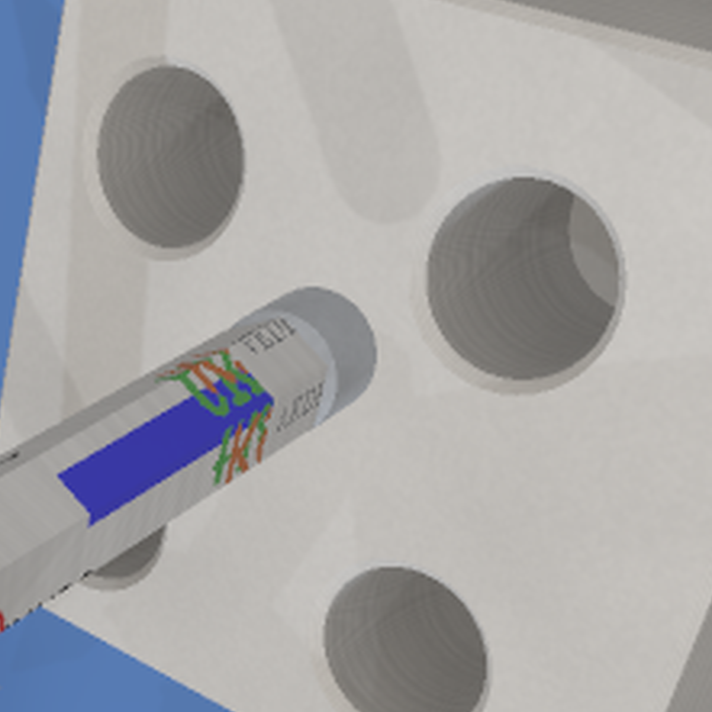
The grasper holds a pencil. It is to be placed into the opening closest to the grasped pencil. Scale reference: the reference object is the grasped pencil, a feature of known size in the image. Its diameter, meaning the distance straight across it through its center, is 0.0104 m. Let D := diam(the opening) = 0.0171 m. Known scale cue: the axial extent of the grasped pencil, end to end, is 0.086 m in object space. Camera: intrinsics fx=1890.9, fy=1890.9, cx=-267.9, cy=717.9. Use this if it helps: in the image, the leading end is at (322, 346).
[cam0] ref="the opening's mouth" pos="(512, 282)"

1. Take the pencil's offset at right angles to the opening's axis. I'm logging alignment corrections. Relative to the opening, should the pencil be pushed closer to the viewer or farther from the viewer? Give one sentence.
It should be pushed closer to the viewer.
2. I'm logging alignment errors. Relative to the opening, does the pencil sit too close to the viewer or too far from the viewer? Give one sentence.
It sits too far from the viewer.
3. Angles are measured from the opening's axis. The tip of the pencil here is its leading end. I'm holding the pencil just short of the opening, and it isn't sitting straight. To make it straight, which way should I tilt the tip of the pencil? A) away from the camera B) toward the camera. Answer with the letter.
B
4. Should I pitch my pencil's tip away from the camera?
No.
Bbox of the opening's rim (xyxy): [420, 180, 612, 382]
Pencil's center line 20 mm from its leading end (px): (193, 424)
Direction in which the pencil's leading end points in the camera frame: [0.67, -0.41, 0.61]
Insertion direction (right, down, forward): [0.74, -0.33, 0.58]
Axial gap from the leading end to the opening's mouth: 19 mm
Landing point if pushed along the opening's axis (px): (443, 300)
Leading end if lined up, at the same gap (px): (392, 329)
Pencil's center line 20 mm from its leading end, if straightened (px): (172, 403)
